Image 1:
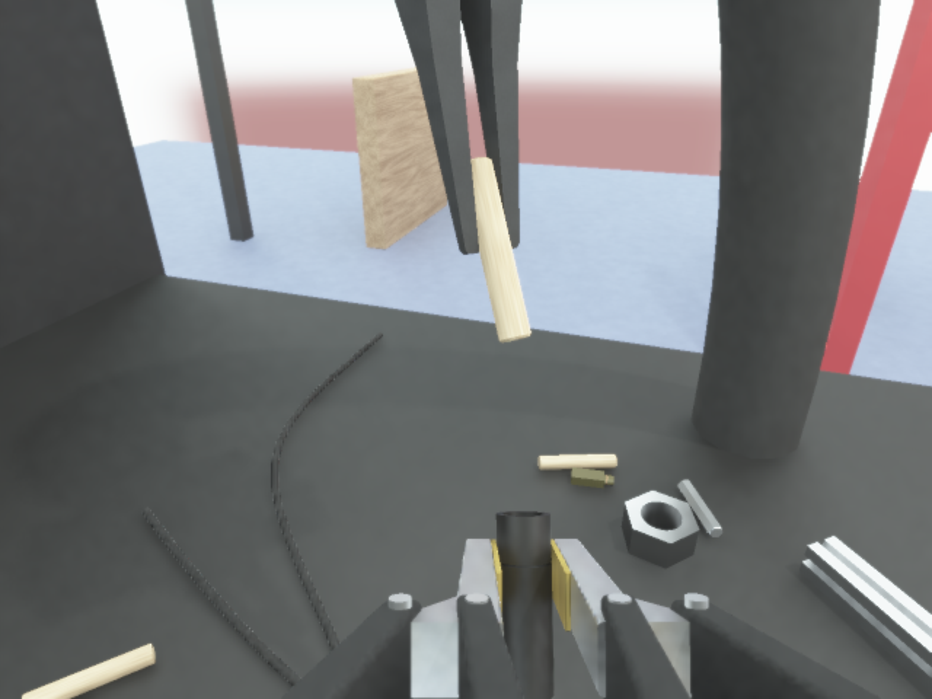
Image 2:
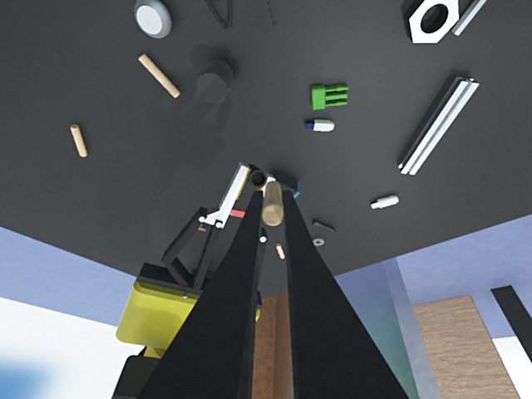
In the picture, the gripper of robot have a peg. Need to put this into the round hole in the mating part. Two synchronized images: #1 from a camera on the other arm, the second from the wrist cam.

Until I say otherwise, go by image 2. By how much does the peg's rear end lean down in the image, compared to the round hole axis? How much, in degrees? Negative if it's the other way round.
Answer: +1
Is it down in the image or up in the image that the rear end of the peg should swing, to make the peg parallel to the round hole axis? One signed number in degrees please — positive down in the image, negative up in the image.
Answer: -1
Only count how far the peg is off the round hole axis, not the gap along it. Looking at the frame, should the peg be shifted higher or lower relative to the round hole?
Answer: Lower
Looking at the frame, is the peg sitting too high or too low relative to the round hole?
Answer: Too high
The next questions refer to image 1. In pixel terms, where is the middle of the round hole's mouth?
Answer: (523, 513)
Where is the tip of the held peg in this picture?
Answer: (515, 339)
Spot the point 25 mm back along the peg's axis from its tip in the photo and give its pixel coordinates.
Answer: (497, 257)
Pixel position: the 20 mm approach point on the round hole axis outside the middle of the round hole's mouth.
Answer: (522, 441)
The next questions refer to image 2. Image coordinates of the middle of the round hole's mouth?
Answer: (258, 179)
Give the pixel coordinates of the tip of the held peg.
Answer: (272, 187)
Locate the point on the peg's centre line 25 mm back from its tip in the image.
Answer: (272, 197)
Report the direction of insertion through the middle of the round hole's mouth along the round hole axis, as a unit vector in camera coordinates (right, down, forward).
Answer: [-0.24, -0.22, 0.94]
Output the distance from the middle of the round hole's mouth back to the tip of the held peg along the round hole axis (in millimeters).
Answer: 50
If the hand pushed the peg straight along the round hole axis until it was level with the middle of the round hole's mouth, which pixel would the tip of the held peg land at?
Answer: (258, 176)
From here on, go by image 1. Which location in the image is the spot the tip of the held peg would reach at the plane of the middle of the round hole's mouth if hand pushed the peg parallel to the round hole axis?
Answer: (518, 512)
